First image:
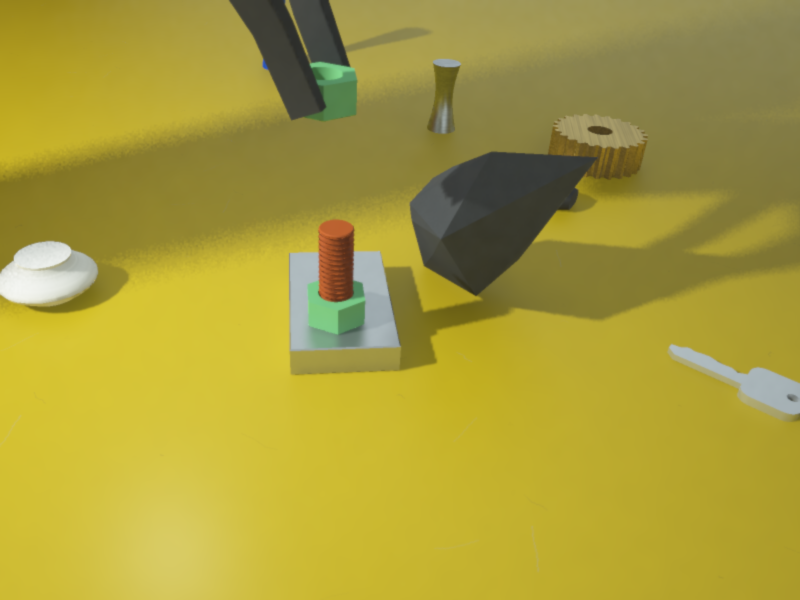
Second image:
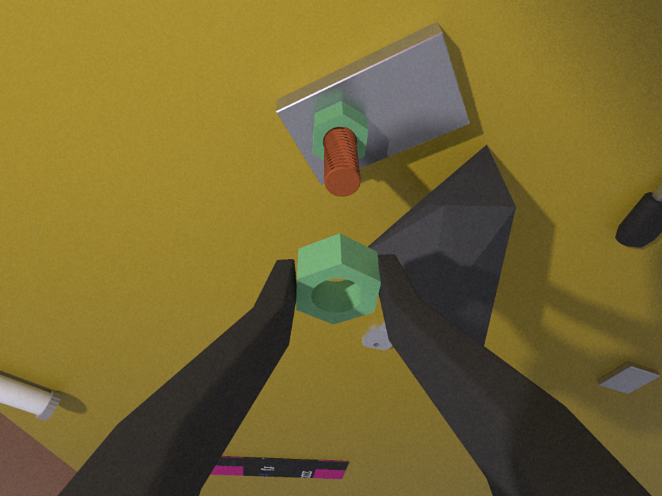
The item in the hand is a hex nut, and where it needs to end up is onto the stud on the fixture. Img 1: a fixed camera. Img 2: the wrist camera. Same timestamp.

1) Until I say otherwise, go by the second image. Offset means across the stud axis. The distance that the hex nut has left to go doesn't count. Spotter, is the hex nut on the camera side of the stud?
Yes
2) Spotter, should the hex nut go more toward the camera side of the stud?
No
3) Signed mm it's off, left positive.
3.1 mm
